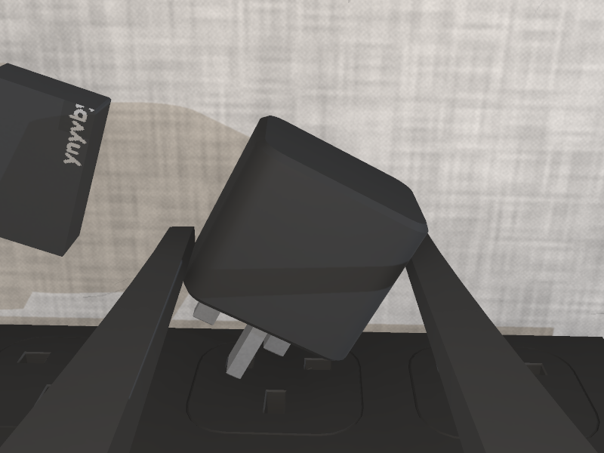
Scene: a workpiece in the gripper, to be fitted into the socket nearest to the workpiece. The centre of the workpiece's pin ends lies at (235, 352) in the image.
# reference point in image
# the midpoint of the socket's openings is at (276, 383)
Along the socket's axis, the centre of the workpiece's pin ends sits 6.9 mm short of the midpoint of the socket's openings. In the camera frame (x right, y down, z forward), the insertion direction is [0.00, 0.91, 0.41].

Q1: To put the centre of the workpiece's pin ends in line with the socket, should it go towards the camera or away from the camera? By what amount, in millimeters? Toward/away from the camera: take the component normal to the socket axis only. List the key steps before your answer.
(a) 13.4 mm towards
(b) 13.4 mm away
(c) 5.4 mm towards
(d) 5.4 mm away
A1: Leading end at (235, 352), socket at (276, 383)
Gap along the axis ≈ 6.9 mm
Pushed straight in, it lands at (236, 373)
Its miss has a component of 12.0 px away from the camera
Scale that way ≈ 2.22 px/mm
Offset = 12.0 / 2.22 = 5.4 mm
Answer: c
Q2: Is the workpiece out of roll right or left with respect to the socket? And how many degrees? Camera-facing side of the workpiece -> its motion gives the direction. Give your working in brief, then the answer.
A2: Across its leading end, its midline runs from (188, 331) to (281, 373)
Matched to the socket, that would run from (188, 330) to (281, 374)
So it's rolled about 2° right
Answer: 2° right
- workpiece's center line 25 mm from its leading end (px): (278, 279)
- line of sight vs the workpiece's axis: 59°
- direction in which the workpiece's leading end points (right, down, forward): [-0.47, 0.81, 0.34]
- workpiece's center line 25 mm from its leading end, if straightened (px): (232, 270)
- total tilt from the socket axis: 28°
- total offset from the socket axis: 12.1 mm
